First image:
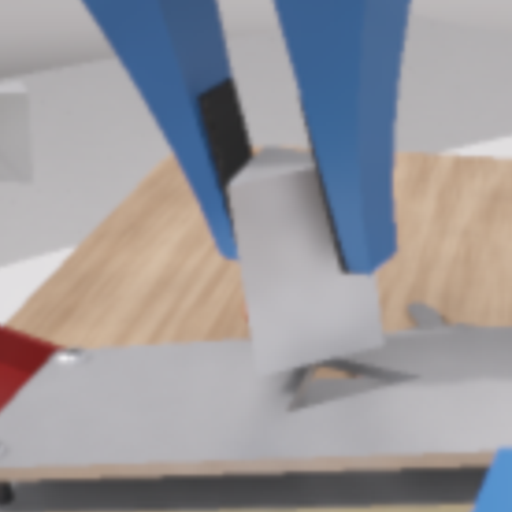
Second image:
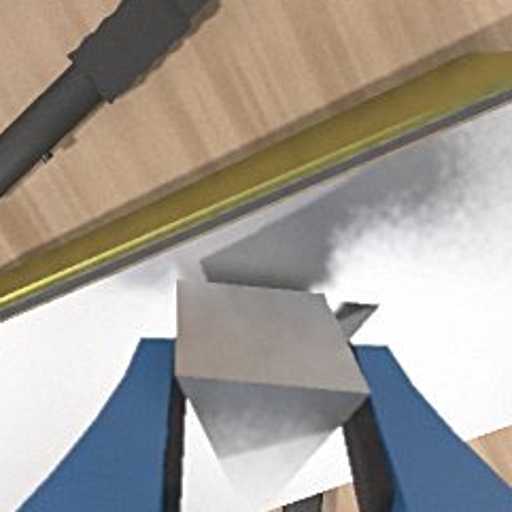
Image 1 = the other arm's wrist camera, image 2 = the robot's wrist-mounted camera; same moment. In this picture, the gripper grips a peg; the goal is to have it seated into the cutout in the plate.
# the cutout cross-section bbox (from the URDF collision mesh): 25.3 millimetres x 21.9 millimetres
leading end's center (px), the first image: (310, 347)
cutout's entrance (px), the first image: (341, 380)
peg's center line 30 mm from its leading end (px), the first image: (288, 189)
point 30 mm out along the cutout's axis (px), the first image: (318, 217)
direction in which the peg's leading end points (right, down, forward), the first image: [0.07, 0.87, 0.48]
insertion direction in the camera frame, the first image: [0.08, 0.89, 0.45]
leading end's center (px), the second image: (245, 326)
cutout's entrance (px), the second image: (297, 337)
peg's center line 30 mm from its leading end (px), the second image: (261, 414)
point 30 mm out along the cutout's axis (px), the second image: (319, 421)
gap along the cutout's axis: 3.8 mm
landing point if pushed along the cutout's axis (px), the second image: (244, 318)
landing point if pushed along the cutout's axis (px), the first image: (313, 366)
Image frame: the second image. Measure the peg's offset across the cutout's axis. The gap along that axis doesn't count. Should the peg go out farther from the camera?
Yes
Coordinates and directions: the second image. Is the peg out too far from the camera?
No
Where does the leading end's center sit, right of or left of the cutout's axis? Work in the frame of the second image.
left
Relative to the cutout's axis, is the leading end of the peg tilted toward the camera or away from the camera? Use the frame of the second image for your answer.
toward
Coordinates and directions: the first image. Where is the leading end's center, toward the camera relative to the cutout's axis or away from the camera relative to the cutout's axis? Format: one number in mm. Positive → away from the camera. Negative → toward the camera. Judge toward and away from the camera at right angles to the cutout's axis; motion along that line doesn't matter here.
8.4
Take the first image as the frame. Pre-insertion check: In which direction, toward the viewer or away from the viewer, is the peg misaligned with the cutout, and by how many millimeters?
Away from the viewer, 8.4 mm
